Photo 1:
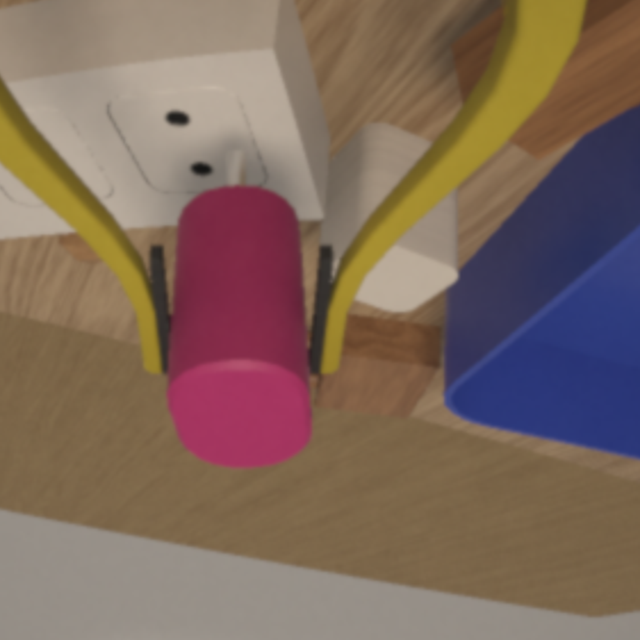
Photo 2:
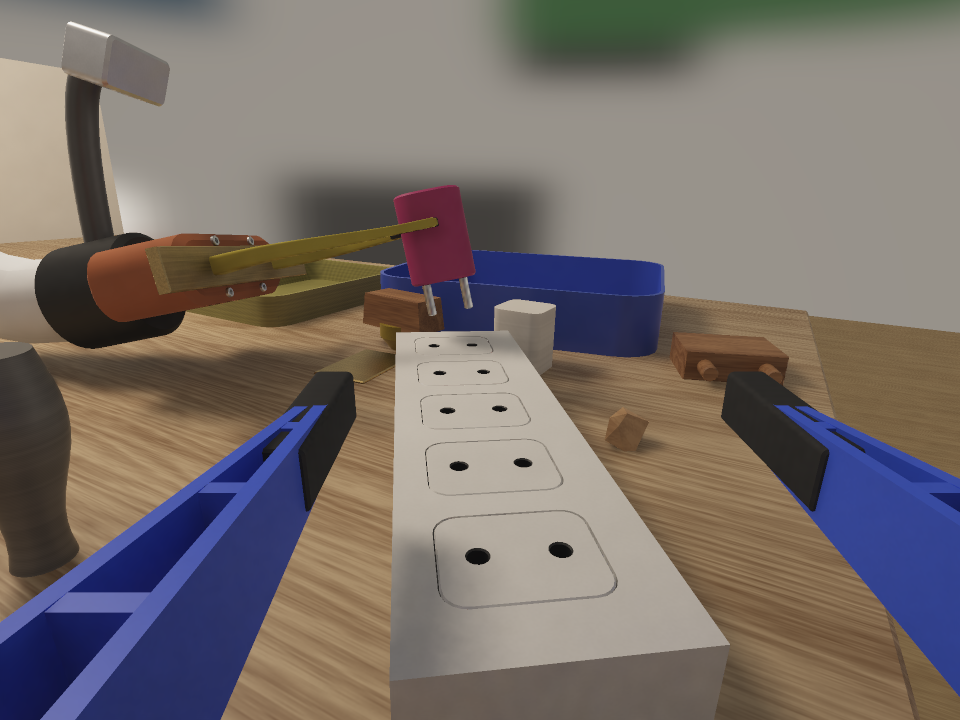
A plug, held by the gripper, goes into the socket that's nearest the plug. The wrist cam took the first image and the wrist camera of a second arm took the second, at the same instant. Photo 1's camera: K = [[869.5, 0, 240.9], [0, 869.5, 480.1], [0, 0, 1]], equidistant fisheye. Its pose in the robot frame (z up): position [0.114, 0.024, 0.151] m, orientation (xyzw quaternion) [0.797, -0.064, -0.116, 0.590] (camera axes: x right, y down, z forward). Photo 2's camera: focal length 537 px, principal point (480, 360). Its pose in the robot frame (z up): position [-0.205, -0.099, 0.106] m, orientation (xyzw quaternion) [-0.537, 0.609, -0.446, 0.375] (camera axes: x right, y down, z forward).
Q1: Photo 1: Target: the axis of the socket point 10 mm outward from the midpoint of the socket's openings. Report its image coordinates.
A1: (183, 179)
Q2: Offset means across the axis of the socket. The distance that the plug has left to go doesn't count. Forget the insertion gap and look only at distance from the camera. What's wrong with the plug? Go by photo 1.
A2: Too close to the camera.
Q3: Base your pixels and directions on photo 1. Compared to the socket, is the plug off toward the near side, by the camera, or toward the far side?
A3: Toward the near side, 5 mm.
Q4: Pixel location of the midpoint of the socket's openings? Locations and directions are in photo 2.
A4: (453, 345)
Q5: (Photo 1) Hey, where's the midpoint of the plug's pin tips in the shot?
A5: (241, 189)
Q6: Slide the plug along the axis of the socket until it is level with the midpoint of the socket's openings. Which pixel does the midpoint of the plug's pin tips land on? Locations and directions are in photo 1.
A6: (248, 140)
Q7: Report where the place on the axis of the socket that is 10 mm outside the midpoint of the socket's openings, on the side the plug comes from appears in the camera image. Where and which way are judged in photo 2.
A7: (453, 326)
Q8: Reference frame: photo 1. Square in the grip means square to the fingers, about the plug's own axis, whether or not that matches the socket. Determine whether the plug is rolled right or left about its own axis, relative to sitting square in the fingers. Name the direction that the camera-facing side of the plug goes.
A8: left
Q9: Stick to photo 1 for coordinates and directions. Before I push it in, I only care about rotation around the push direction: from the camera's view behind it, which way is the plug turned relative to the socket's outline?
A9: Clockwise
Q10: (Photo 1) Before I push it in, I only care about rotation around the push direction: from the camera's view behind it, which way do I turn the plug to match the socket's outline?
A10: Counterclockwise
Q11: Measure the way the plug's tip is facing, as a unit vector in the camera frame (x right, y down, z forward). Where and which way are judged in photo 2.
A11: [0.19, 0.96, 0.19]
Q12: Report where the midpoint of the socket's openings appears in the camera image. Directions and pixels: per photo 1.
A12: (190, 144)
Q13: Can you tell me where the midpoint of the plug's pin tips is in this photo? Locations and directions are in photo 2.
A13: (450, 311)
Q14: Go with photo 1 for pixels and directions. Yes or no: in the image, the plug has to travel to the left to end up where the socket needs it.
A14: Yes
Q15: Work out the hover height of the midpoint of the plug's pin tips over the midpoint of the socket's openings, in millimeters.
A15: 14 mm
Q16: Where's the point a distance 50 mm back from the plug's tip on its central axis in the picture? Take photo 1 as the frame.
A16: (241, 374)
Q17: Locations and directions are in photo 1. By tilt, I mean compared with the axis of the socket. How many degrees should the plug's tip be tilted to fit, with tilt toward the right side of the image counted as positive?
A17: 4.5°
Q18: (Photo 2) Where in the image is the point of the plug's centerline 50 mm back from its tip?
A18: (430, 213)
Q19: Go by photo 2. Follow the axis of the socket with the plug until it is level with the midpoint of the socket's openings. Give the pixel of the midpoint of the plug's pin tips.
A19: (450, 337)
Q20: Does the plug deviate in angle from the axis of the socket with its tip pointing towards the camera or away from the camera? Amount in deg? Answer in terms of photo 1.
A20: away, 13.9°
